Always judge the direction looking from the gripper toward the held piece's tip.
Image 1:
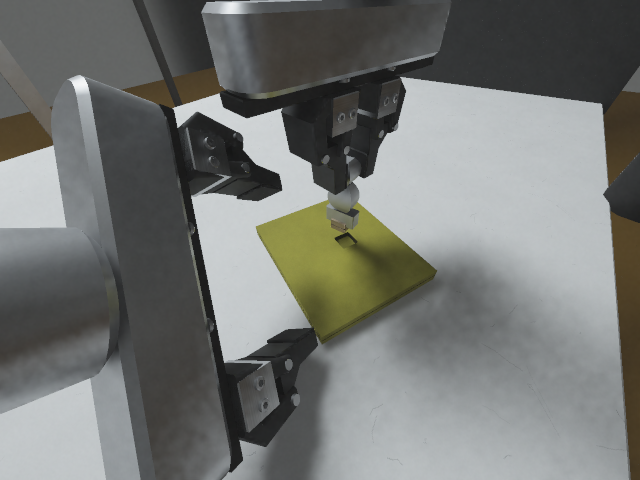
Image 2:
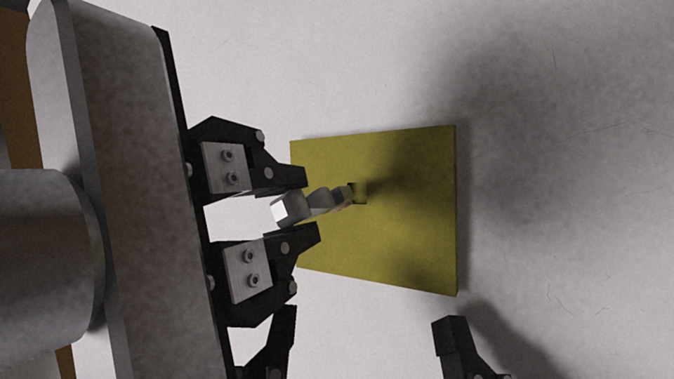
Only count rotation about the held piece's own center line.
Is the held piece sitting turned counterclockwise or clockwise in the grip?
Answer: counterclockwise
